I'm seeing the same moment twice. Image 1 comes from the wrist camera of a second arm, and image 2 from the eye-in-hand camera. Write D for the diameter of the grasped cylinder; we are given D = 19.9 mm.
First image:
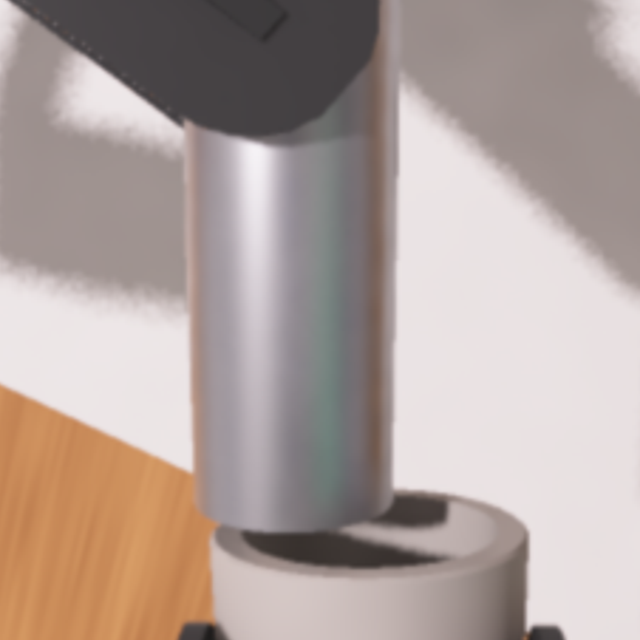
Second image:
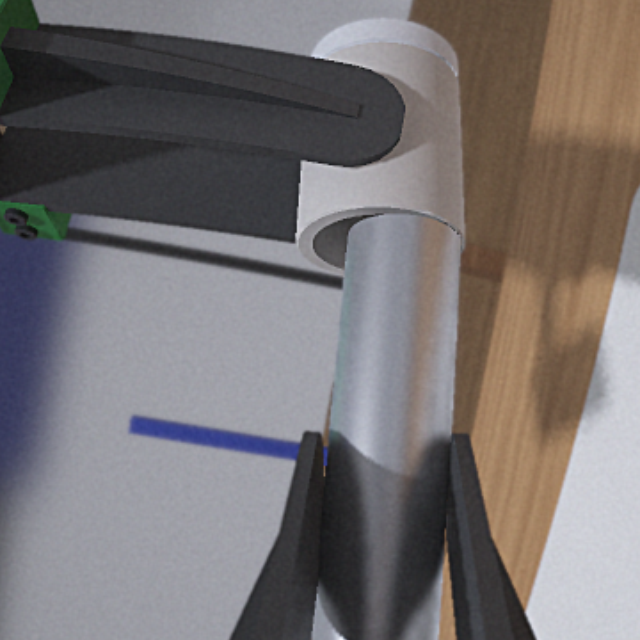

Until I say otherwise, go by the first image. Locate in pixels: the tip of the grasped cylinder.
[293, 498]
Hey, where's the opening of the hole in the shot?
[369, 527]
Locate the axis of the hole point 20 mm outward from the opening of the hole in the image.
[367, 324]
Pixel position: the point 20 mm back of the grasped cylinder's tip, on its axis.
[291, 300]
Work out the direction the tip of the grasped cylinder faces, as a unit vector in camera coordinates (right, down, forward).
[-0.01, 0.91, 0.41]
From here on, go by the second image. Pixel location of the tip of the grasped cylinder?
[404, 240]
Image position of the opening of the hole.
[380, 247]
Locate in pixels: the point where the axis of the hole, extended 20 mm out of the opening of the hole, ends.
[378, 348]
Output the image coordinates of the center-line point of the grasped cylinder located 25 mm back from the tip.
[394, 377]
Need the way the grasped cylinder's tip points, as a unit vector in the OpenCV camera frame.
[0.07, -0.98, 0.20]
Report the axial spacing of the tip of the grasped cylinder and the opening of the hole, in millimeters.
2.2
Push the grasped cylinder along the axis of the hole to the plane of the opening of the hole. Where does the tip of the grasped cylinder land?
[404, 229]
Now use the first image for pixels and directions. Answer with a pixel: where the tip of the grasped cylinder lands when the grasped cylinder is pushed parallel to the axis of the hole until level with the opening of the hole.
[294, 519]
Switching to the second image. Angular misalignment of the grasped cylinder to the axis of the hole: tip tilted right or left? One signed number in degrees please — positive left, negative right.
-4
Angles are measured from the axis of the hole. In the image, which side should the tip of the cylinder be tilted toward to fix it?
Left
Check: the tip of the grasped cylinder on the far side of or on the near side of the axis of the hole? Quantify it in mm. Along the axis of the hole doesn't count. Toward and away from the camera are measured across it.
7.1 mm to the near side
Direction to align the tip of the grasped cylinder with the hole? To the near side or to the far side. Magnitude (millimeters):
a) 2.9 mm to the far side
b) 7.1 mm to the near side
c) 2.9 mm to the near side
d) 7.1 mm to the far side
d
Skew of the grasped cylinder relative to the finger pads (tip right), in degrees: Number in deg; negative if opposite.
4
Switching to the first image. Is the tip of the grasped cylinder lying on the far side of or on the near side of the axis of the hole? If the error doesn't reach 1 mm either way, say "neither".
Far side
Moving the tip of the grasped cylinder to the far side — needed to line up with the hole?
No
